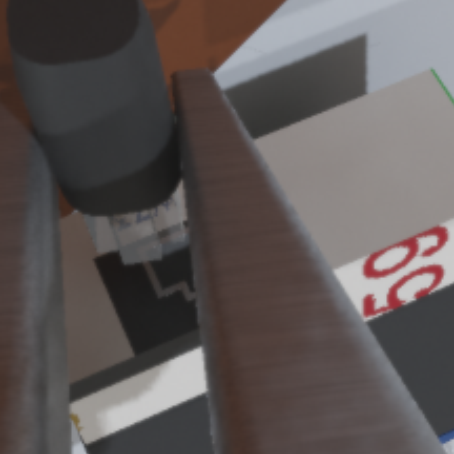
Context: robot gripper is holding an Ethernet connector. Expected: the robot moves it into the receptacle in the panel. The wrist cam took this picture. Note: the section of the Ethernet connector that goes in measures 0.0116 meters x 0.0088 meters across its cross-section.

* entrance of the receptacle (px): [193, 254]
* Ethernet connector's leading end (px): [139, 226]
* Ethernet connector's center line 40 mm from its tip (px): [81, 40]
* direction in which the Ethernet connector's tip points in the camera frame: [0.04, 0.46, 0.89]
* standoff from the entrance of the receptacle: 7.0 mm
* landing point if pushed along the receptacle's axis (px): [148, 252]
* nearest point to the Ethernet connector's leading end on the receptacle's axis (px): [186, 227]

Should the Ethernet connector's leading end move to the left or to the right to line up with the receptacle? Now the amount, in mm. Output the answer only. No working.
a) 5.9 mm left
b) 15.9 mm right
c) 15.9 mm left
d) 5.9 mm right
d

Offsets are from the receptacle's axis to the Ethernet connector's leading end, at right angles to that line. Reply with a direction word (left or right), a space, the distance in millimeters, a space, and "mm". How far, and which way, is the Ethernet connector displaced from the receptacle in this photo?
left 5.9 mm

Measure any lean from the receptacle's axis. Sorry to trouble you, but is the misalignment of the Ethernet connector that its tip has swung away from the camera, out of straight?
Yes

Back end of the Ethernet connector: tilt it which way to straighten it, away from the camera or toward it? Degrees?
Away from the camera, 3°

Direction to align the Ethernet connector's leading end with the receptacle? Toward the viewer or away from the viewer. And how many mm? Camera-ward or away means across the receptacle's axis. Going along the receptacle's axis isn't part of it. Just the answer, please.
toward, 2.2 mm

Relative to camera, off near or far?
Far

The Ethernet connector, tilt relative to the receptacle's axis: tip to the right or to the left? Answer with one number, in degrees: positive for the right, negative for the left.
0

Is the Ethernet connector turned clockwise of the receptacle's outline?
Yes.
